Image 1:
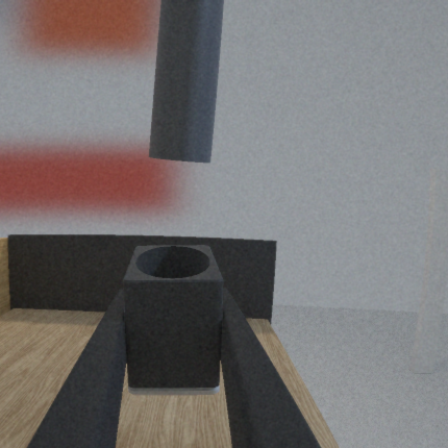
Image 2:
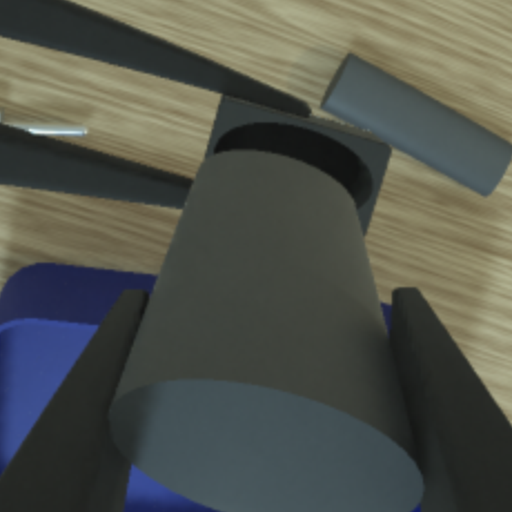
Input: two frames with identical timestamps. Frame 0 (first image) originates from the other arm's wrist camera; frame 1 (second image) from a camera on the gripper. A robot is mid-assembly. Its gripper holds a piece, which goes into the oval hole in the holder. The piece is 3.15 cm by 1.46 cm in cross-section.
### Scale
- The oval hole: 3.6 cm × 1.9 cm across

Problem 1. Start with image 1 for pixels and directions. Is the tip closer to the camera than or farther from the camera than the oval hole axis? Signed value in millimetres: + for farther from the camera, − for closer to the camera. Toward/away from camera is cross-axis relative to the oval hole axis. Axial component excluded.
-4

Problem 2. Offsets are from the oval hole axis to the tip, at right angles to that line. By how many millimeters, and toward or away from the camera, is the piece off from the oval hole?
4 mm toward the camera.

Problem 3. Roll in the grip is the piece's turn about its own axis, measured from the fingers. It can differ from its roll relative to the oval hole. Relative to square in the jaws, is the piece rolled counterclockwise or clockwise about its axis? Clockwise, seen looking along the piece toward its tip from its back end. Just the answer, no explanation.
clockwise

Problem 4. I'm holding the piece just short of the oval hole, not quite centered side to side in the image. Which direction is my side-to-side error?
Rightward.

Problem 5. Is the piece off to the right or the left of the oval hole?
It's off to the right.

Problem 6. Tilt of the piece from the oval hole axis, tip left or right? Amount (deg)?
6° left

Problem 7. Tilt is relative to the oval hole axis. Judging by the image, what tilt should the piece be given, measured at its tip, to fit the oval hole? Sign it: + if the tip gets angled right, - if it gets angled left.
6°

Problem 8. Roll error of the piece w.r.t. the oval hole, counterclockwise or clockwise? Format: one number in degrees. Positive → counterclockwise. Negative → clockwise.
-1

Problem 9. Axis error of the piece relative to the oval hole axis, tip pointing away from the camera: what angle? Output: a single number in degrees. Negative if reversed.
1
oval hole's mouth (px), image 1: x=172, y=259
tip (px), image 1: x=179, y=159
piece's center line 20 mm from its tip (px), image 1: x=186, y=77
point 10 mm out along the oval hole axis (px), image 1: x=172, y=221
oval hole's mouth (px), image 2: x=294, y=169
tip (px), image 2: x=276, y=192
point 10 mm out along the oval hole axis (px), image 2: x=296, y=176
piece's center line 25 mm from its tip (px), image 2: x=275, y=230
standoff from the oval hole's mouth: 26 mm
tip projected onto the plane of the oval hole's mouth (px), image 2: x=272, y=173
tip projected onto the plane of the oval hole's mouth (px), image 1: x=180, y=263
